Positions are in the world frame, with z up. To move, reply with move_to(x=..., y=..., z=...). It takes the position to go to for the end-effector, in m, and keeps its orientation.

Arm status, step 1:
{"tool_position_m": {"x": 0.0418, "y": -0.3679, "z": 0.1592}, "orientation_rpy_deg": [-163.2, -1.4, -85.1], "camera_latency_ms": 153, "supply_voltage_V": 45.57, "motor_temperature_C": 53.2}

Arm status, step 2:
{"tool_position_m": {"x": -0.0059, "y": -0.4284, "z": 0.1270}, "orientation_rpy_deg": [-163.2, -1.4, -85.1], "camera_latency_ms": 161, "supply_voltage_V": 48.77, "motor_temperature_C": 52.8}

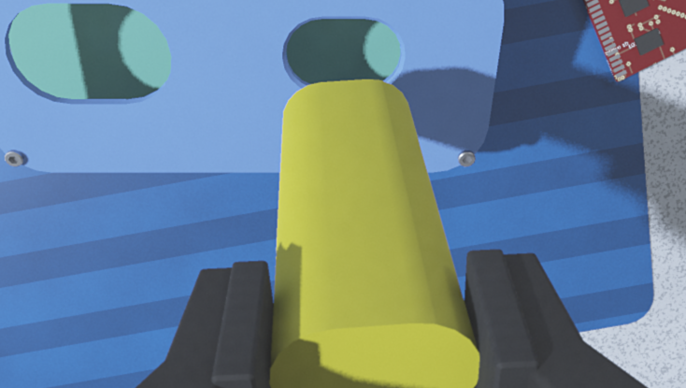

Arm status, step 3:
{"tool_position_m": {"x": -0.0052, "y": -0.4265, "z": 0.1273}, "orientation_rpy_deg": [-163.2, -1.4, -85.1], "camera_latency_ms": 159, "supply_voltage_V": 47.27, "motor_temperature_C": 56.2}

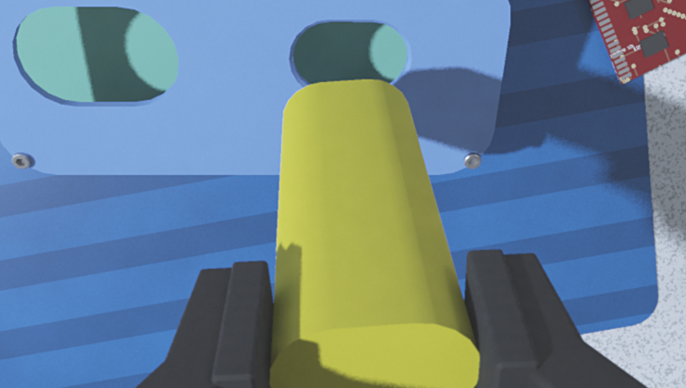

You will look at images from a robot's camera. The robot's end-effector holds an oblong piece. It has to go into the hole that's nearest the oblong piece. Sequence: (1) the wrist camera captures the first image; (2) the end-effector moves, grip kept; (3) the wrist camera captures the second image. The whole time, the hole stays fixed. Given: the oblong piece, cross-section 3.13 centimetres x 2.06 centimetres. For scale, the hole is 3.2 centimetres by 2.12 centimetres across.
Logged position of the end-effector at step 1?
{"x": 0.0418, "y": -0.3679, "z": 0.1592}
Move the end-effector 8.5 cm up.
move_to(x=-0.0052, y=-0.4265, z=0.2123)
